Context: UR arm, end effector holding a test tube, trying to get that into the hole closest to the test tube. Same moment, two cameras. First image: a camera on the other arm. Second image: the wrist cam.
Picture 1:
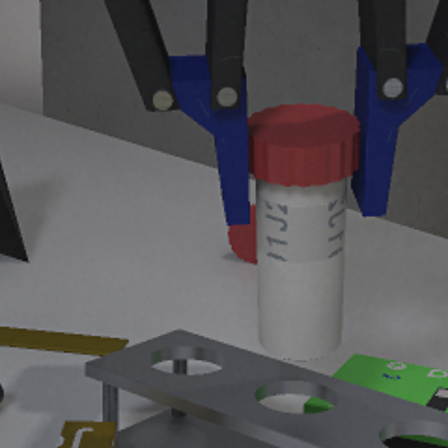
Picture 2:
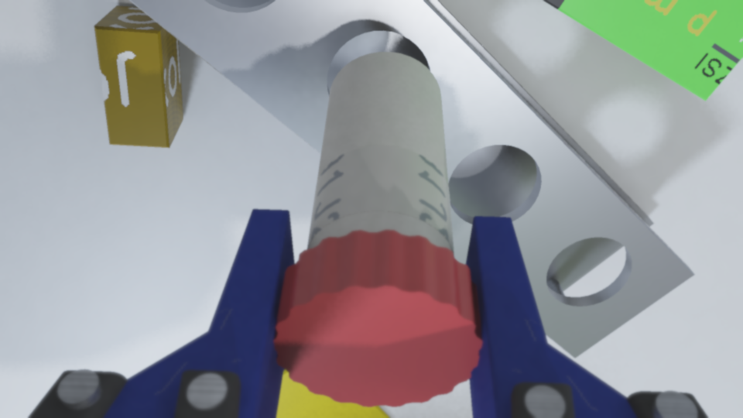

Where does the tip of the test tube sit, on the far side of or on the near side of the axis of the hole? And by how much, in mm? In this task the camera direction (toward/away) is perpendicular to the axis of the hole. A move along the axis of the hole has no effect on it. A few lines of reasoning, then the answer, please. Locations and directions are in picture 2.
Picture 2: tip at [385, 99], hole at [379, 83]
Picture 1: tip at [300, 340], hole at [297, 396]
Let g be the gap along the axis, d the offset away from picture 2's camera, and s the offset to the right in picture 2
s ≈ 0.6 mm
In picture 2 it looks 3.6 mm out along the axis: 0.35 g + 0.94 d - 0.01 s = 3.6
In picture 1 it looks 16.2 mm out along the axis: 0.92 g - 0.36 d + 0.14 s = 16.2
Solving: g = 16.6 mm, d = -2.3 mm
Answer: near side, 2.3 mm

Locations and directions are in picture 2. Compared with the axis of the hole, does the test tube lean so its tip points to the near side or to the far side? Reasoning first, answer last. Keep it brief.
Tip at [385, 99]
50 mm back along its center line: [379, 277]
If it were straight, that would be at [410, 225]
The difference has a component of 50.5 px to the far side
At about 5.36 px/mm, that's 50.5 / 5.36 = 9.4 mm
Its tail end leans asin(9.4 / 50) = 11° that way, so its tip points to the near side
Answer: near side

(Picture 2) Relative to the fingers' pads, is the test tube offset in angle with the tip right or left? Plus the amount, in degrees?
0°

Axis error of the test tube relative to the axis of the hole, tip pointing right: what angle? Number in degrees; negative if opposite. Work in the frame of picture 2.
7
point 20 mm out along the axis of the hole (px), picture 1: [301, 331]
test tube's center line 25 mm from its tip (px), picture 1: [300, 263]
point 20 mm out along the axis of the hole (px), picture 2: [385, 116]
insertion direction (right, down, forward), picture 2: [-0.06, -0.52, 0.85]
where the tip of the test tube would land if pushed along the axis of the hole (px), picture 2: [379, 73]
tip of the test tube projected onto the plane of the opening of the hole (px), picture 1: [296, 393]

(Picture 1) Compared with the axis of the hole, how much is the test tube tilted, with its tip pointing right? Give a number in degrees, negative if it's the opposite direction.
3

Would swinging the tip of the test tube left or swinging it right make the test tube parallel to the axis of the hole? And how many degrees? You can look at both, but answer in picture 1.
left, 3°
